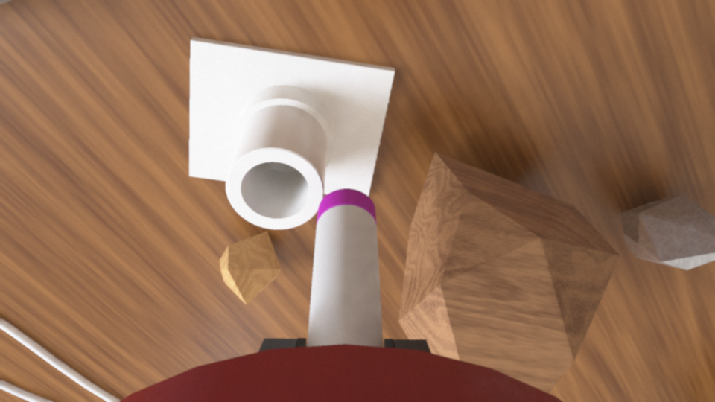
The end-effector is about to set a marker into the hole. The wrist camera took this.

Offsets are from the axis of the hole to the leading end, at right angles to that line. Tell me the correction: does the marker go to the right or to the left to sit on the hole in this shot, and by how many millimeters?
To the left, 20 millimeters

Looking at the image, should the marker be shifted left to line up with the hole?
Yes
